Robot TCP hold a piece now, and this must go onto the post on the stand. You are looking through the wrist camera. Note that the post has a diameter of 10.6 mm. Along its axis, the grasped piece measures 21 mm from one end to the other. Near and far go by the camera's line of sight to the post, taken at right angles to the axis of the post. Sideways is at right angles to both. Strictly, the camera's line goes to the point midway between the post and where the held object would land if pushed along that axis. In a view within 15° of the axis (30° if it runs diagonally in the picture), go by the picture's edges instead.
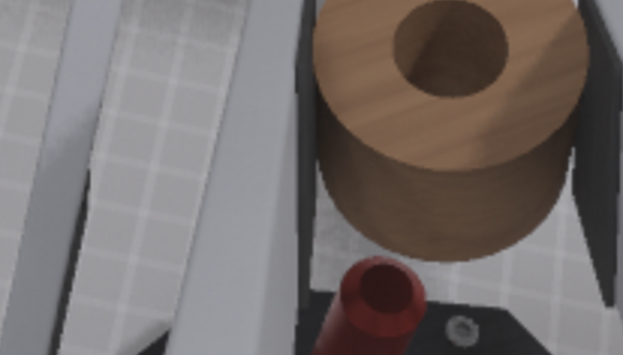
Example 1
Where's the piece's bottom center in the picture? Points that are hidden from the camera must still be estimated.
x=443, y=148
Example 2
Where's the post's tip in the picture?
x=386, y=288
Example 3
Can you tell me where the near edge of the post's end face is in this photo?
x=376, y=311
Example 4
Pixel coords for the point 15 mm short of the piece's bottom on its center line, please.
x=448, y=77
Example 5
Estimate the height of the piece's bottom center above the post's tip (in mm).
30
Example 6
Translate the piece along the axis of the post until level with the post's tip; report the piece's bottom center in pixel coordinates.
x=385, y=276
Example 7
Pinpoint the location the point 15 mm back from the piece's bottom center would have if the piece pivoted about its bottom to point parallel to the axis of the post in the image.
x=477, y=73
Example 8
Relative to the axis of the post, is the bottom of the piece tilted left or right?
right
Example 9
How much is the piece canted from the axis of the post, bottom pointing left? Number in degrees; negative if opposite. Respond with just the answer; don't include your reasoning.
-10
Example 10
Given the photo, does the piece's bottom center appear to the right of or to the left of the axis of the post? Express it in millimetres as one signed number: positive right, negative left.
-1
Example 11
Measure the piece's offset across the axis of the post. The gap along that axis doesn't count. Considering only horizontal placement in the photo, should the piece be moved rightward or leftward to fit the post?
It should be moved rightward.
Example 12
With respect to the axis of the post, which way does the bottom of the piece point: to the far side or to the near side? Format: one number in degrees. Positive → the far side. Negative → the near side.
7
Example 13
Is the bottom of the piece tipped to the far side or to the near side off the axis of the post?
far side
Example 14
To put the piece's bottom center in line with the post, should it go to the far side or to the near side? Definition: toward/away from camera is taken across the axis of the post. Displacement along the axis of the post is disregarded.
near side
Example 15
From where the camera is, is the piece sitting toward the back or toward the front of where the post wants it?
back
